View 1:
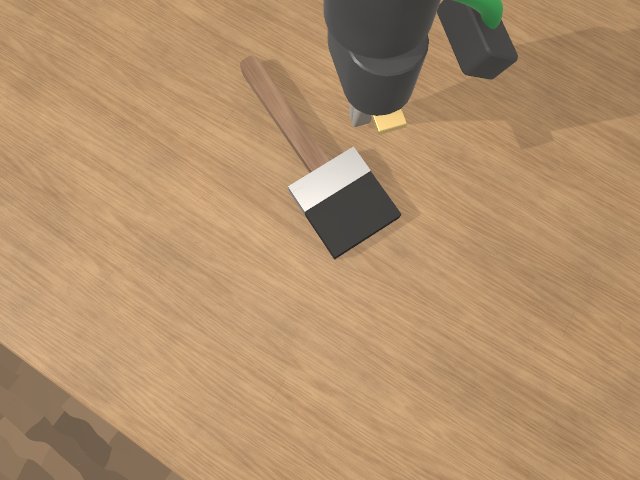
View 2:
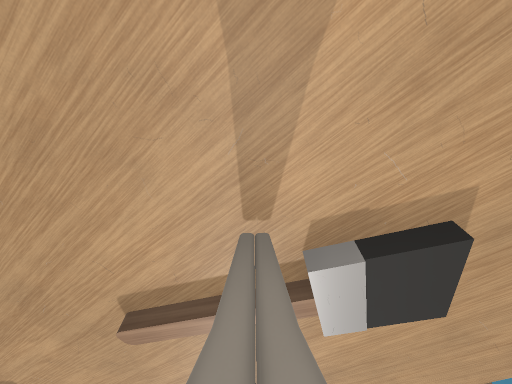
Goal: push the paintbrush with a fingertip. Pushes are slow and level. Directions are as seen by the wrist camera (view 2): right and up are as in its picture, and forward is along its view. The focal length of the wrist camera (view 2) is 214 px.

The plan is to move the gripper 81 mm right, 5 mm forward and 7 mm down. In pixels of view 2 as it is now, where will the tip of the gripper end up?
(426, 255)

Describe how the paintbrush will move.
It slides, and turns clockwise by about 10° (seen from above).

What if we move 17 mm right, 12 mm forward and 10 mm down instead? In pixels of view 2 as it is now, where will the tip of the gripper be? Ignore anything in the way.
(289, 258)
